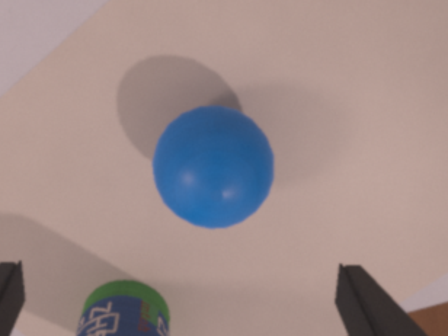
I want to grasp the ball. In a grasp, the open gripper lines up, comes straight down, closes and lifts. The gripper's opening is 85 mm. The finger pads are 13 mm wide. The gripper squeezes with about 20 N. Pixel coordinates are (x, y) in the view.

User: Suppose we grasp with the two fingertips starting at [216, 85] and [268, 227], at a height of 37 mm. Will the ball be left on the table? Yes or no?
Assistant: No
